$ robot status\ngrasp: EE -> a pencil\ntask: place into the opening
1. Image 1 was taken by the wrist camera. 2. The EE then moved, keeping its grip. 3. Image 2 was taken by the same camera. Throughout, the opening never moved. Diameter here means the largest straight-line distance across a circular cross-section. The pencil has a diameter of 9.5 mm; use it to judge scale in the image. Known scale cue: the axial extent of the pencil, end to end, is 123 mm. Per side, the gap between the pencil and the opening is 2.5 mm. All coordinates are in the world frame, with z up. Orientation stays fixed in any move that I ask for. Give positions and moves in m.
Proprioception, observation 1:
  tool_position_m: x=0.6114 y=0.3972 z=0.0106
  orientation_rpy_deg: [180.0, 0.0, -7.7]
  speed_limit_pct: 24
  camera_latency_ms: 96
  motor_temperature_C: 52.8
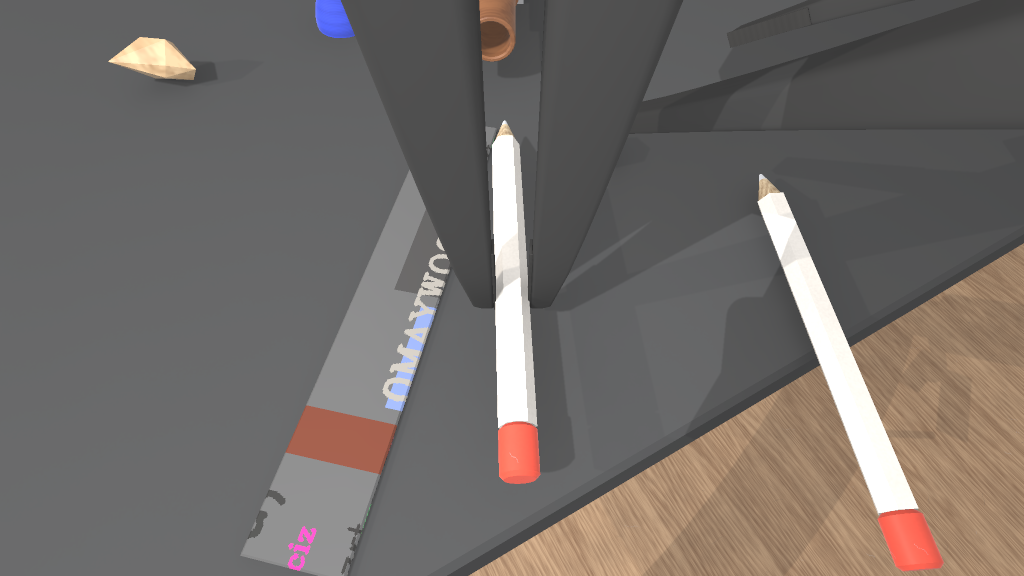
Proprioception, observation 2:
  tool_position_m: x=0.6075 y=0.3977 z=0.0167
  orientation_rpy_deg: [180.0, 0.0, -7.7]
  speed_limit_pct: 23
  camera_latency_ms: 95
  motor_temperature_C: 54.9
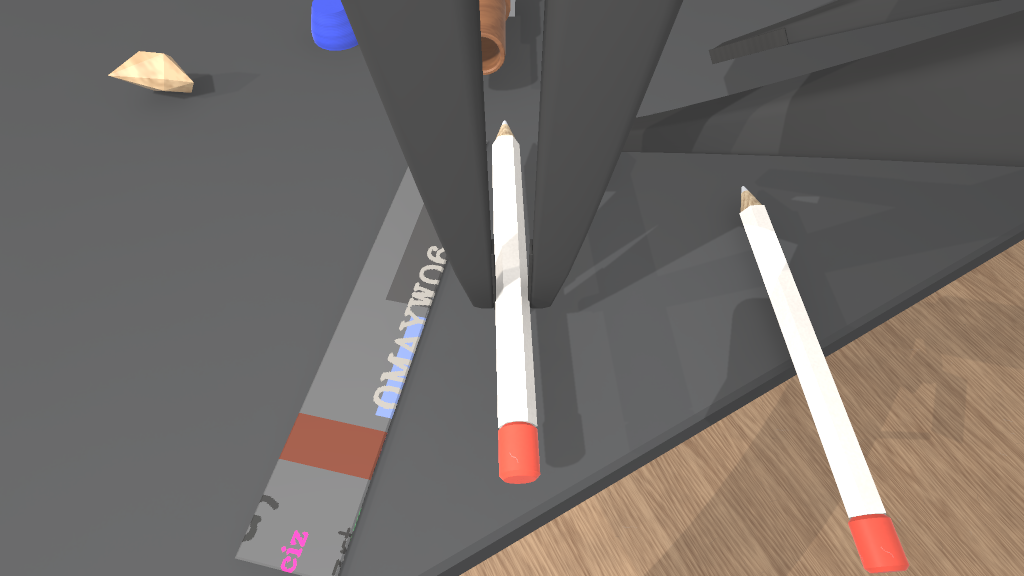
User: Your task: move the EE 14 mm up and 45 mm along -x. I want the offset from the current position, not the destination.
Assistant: x=-0.0450 y=0.0000 z=0.0140
